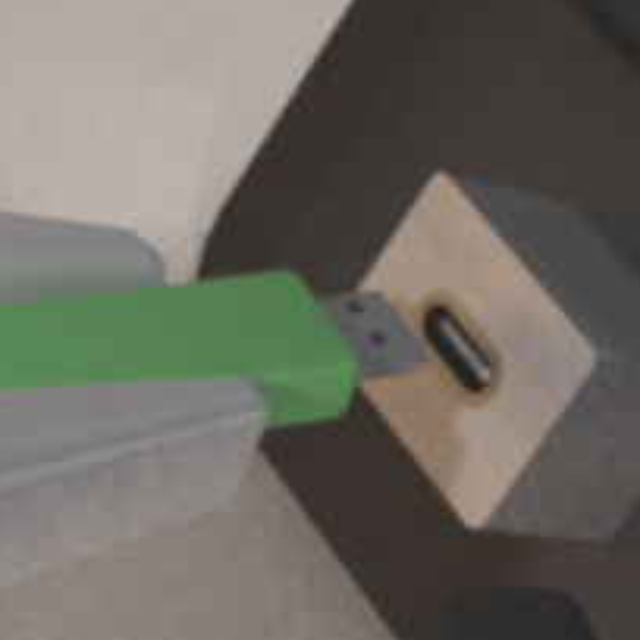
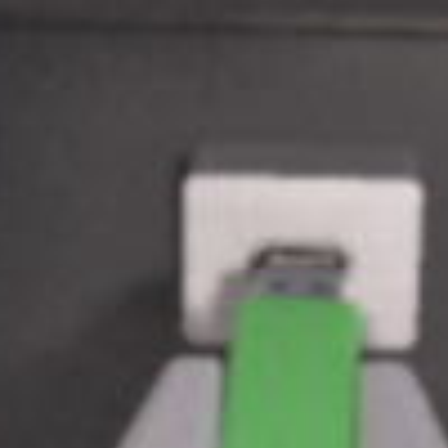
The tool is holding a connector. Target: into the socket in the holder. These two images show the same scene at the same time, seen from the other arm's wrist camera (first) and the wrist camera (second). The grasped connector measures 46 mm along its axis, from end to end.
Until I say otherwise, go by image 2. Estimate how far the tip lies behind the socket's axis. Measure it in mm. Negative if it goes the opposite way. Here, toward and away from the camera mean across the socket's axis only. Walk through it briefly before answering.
Image 2: tip at [300, 276], socket at [301, 262]
Image 1: tip at [400, 330], socket at [457, 348]
Let g be the gap along the axis, d the offset away from image 2's camera, and s the offset to the right in image 2
s ≈ 0.0 mm
In image 2 it looks 1.3 mm out along the axis: 0.29 g + 0.96 d = 1.3
In image 1 it looks 4.3 mm out along the axis: 0.7 g + 0.38 d - 0.6 s = 4.3
Solving: g = 6.5 mm, d = -0.6 mm
Answer: -0.6

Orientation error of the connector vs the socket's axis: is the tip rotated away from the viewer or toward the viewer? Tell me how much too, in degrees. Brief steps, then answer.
Tip at [300, 276]
20 mm back along its center line: [290, 411]
If it were straight, that would be at [298, 345]
The difference has a component of 70.0 px away from the viewer
At about 10.75 px/mm, that's 70.0 / 10.75 = 6.5 mm
Its back end leans asin(6.5 / 20) = 19° that way, so its tip points toward the viewer
Answer: Toward, 19°

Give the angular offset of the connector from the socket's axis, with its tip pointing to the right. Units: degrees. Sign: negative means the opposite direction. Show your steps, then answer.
Tip at [300, 276]
20 mm back along its center line: [290, 411]
If it were straight, that would be at [298, 345]
The difference has a component of 6.0 px to the left
At about 11.47 px/mm, that's 6.0 / 11.47 = 0.5 mm
Its back end leans asin(0.5 / 20) = 1° that way, so its tip points to the right
Answer: 1
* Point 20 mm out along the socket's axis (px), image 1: [260, 314]
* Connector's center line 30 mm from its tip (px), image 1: [29, 382]
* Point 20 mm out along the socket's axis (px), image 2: [299, 328]
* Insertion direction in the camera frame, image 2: [0.05, -0.34, 0.94]
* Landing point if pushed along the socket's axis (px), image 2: [301, 256]
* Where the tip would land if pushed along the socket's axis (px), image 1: [461, 341]
